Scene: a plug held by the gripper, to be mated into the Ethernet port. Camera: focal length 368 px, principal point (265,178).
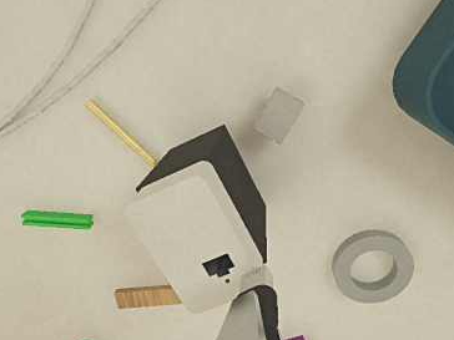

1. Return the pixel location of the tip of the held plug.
(257,275)
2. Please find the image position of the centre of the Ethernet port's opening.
(218,265)
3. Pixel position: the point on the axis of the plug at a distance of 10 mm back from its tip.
(256,290)
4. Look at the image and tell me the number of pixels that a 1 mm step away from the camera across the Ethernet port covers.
2.0
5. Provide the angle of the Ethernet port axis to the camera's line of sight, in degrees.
34
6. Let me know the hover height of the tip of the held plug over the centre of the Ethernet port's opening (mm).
2
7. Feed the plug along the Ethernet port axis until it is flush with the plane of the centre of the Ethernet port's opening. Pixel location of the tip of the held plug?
(257,272)
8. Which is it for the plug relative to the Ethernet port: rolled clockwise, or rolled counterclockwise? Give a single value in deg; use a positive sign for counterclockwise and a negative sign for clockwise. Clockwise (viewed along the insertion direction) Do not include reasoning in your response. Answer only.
+4
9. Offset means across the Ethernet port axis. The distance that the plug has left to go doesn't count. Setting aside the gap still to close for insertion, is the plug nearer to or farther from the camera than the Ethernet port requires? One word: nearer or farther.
farther
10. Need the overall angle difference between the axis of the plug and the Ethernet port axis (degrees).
0
